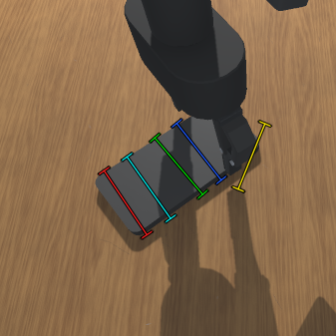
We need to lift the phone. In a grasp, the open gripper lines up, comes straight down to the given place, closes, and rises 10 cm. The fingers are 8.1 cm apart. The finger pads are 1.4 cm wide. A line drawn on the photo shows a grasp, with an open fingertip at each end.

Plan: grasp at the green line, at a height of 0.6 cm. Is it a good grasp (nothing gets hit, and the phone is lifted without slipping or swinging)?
Yes.
